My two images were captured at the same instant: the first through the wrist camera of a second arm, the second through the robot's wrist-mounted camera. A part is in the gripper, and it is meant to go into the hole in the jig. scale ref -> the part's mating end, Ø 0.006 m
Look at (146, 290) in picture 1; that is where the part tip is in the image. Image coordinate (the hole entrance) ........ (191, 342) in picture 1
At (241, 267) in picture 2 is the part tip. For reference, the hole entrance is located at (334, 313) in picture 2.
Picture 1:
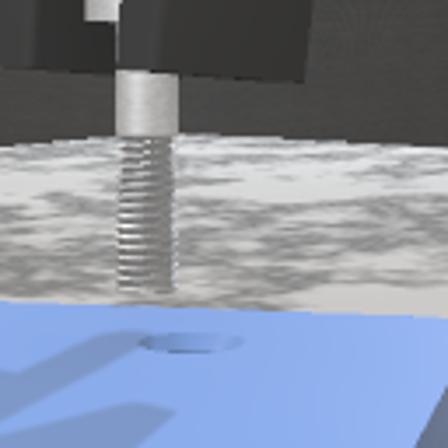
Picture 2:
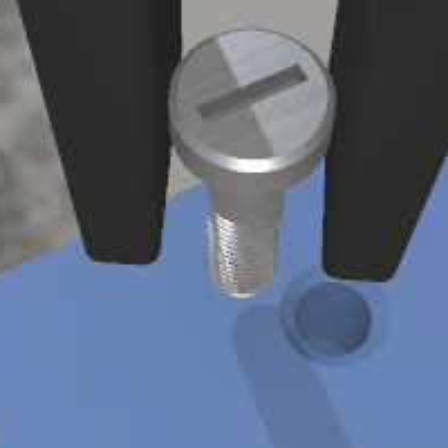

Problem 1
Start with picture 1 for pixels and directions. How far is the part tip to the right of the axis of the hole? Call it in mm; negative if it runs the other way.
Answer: -4.1
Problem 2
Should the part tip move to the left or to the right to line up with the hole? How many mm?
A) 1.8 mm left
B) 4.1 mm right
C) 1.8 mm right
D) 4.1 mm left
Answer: B
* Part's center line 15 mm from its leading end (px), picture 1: (147, 129)
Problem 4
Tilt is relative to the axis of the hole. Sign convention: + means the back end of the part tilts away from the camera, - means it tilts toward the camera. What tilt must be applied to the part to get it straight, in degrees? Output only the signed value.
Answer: -2
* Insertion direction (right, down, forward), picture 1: [0.02, 0.99, 0.17]
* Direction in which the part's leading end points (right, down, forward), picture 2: [-0.04, 0.48, 0.88]
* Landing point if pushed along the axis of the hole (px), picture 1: (146, 326)
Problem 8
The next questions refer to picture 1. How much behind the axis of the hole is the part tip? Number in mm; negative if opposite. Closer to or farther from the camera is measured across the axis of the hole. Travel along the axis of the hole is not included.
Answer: 7.8
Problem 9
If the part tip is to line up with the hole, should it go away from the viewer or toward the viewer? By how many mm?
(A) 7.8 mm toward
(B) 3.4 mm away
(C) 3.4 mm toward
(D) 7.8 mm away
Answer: A
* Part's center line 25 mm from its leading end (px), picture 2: (250, 122)
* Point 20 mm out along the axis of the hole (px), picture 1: (188, 117)
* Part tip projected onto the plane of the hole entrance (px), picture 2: (240, 281)
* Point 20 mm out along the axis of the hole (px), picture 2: (358, 221)
